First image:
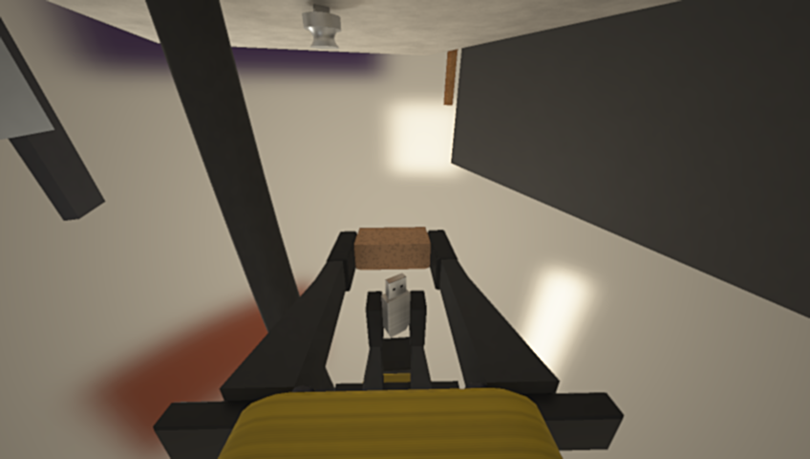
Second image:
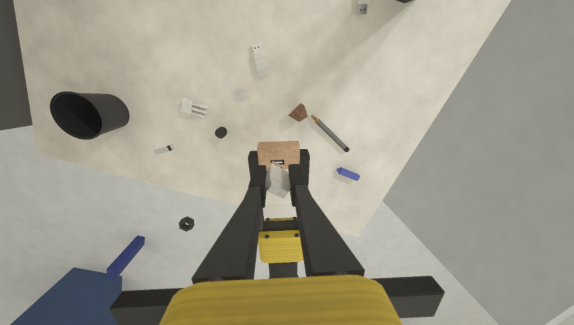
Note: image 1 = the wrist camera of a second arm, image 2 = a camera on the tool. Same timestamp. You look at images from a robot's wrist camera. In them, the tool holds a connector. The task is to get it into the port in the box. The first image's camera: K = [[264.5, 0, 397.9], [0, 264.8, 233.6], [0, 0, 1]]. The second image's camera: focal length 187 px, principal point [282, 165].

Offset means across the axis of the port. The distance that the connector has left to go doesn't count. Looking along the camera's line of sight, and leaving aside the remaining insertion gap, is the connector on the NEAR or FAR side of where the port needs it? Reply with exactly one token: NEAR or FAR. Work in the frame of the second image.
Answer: NEAR
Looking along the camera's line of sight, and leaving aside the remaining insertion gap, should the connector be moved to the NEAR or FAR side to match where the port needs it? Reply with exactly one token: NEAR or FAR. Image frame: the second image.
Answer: FAR
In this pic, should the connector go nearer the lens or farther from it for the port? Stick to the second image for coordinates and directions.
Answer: Farther
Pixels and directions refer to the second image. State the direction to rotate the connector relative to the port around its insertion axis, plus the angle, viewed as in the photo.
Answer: counterclockwise, 31°
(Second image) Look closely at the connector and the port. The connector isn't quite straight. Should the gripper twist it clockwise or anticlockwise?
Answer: anticlockwise
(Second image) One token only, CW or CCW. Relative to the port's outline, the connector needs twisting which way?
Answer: CCW
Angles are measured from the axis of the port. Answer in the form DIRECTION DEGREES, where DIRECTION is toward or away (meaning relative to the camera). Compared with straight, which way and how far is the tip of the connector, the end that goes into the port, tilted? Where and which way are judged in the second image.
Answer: away 6
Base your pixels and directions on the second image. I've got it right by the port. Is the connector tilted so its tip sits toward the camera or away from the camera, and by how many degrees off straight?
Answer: Tip away from the camera, 6°
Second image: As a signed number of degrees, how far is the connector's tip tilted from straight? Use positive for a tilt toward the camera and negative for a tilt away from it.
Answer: -6°
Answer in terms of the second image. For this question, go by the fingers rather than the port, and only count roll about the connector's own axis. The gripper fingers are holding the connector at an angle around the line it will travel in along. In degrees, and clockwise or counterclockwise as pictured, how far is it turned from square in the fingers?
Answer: 31 degrees, clockwise
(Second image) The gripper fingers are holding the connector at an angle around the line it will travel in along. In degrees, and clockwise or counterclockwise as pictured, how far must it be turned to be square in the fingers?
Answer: 31 degrees, counterclockwise
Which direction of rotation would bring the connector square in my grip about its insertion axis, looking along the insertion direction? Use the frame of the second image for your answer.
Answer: Counterclockwise
